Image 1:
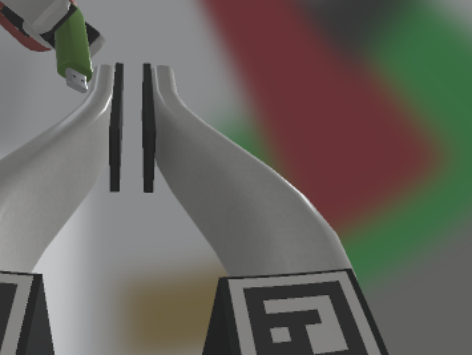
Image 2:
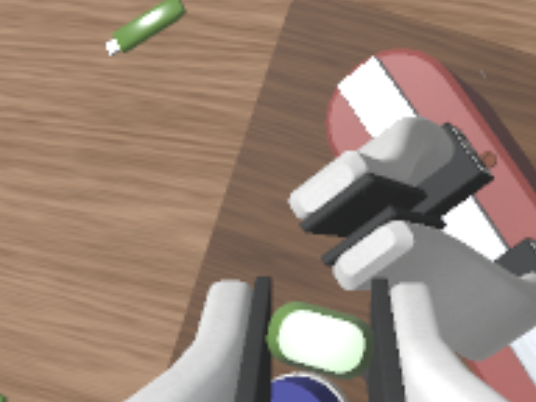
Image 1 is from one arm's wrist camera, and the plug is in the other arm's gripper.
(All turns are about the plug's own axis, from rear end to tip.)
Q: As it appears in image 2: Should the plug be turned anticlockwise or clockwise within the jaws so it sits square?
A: anticlockwise
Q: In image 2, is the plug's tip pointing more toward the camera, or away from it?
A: away
